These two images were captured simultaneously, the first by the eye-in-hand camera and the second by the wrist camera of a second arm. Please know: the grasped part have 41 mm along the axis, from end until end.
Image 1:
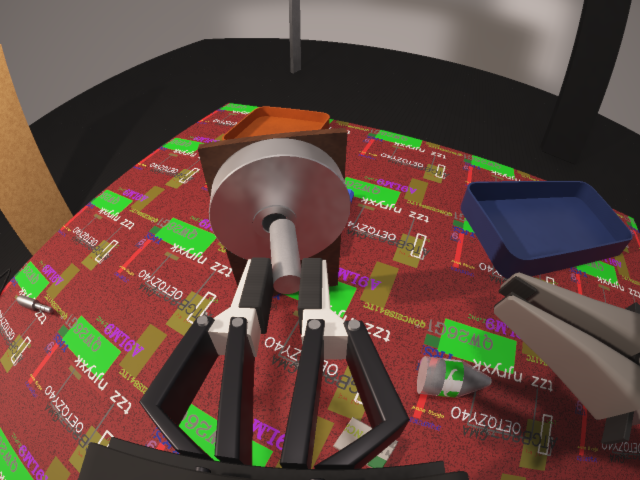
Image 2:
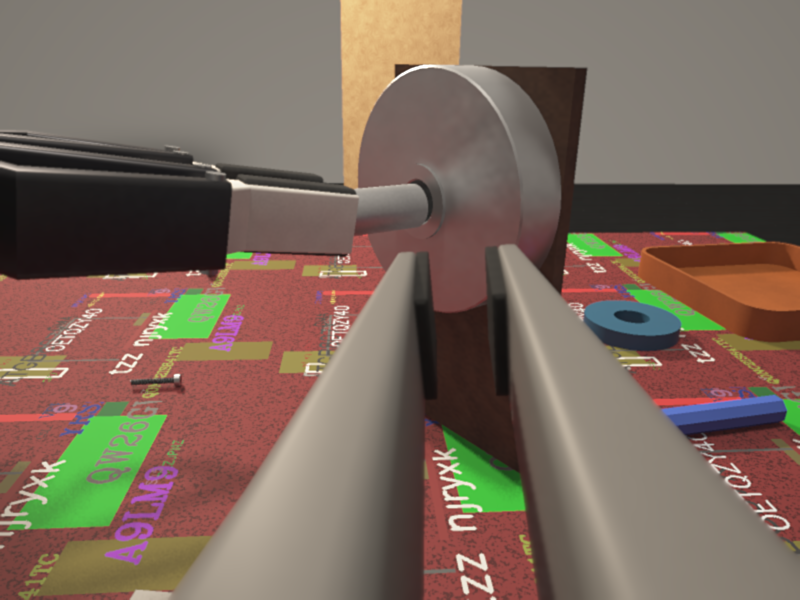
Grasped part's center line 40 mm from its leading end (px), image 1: [288, 283]
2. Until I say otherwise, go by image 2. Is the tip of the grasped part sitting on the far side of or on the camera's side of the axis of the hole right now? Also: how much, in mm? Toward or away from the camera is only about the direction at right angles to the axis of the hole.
Camera's side, 3.7 mm
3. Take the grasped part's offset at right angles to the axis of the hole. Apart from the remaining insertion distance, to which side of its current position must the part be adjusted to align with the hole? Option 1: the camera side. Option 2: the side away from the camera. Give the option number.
2
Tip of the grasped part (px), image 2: [413, 205]
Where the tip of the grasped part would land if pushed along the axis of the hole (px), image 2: [424, 204]
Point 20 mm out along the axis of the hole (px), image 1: [277, 248]
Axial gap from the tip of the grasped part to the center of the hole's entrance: 4.9 mm
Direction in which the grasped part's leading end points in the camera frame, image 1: [-0.17, -0.69, 0.71]
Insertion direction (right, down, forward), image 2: [0.77, -0.22, 0.60]
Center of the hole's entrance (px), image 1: [275, 223]
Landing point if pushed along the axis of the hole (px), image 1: [281, 222]
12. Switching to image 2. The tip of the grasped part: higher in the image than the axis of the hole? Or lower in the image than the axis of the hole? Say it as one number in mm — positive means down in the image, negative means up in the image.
1.1
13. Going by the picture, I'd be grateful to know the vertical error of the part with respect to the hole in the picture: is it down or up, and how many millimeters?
Down, 1.1 mm
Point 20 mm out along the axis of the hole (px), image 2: [371, 209]
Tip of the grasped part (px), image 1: [282, 228]
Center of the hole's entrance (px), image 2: [417, 202]
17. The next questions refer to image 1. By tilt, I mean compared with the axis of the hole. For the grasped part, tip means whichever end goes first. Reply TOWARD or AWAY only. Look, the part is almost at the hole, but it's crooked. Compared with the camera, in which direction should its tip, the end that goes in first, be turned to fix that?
TOWARD
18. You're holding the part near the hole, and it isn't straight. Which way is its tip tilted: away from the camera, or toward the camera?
away
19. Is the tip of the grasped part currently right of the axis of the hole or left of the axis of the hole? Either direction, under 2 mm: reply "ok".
Right
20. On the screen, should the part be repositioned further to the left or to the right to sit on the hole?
It should be repositioned further to the left.
